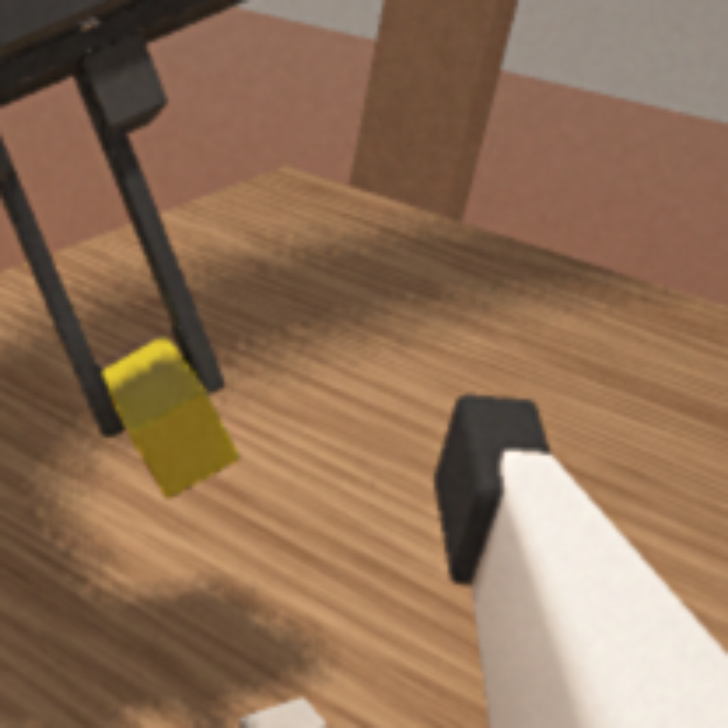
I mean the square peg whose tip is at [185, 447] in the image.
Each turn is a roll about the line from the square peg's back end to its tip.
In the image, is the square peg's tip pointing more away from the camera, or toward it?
Toward

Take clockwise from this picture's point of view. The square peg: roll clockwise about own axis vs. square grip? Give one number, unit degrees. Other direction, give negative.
-8

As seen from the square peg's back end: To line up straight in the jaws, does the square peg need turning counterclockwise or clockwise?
Counterclockwise

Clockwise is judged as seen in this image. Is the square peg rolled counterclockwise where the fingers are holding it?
Yes
